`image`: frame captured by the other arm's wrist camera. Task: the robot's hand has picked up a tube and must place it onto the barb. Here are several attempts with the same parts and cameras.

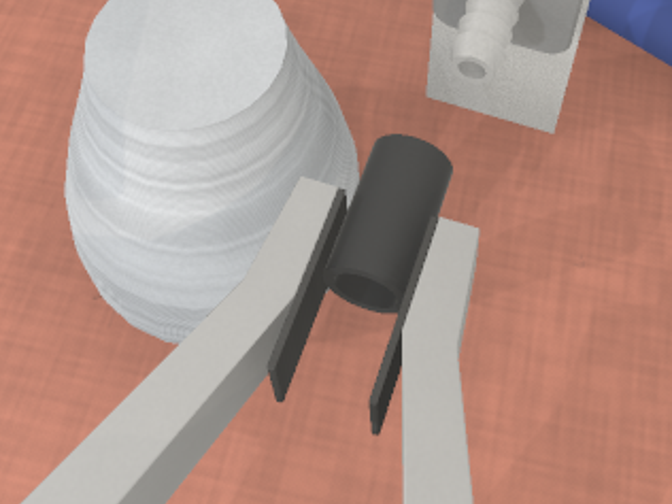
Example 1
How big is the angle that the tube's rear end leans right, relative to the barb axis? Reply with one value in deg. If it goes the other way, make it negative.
0
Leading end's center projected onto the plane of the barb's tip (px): (445,68)

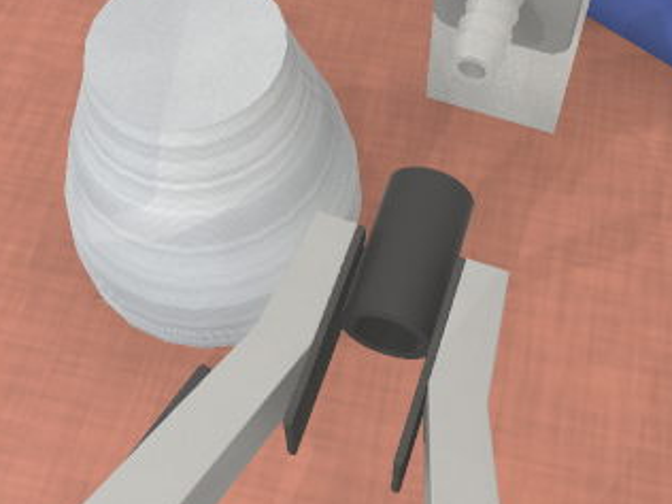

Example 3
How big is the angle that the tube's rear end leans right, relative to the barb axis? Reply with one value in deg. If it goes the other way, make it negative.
1
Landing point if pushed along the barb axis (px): (477,59)

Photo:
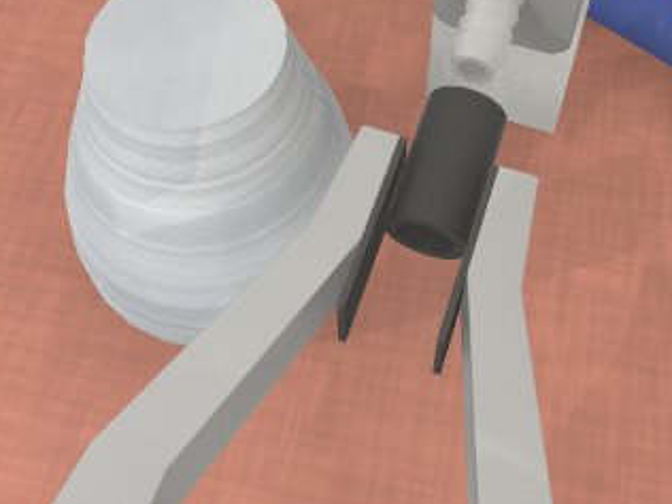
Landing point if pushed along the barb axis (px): (480,72)

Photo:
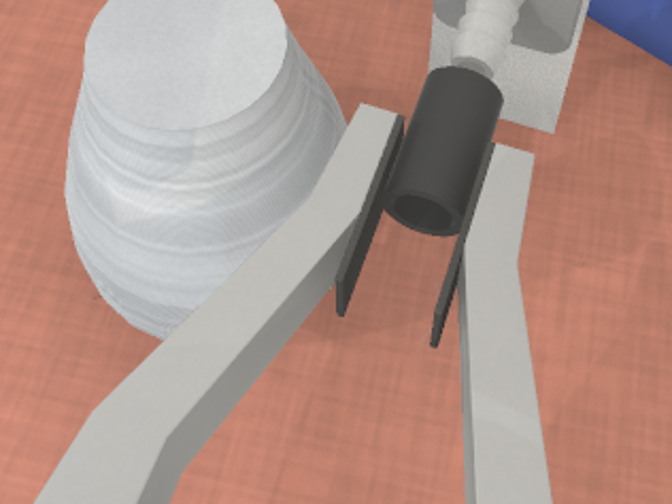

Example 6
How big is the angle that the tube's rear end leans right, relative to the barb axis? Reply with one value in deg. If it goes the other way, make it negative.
0
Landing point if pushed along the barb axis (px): (471,69)

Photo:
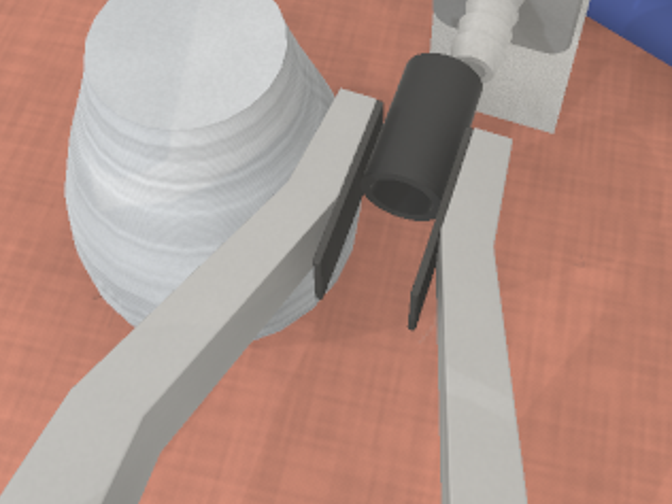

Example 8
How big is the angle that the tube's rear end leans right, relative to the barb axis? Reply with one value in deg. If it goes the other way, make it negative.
0
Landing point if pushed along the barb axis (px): (449,63)

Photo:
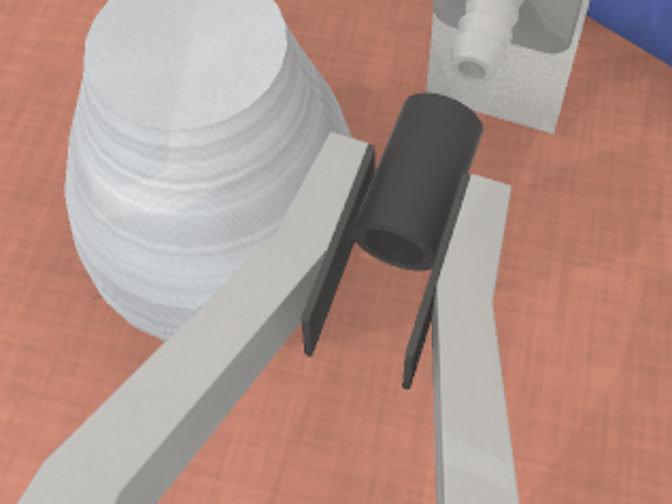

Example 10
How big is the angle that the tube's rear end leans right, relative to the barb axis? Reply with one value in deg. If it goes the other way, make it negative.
-1
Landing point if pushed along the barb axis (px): (464,57)

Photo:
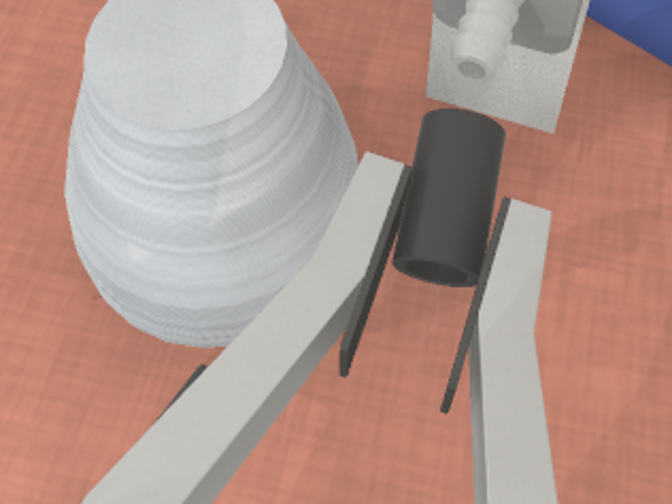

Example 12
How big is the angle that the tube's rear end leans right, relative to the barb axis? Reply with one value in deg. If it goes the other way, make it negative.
7
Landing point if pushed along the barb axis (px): (485,60)

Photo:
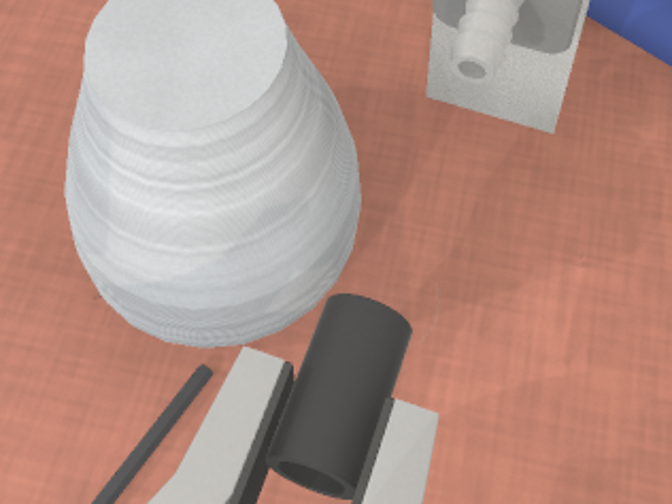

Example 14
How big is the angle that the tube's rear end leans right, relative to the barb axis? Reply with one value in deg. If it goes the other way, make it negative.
0
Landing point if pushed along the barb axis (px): (454,76)
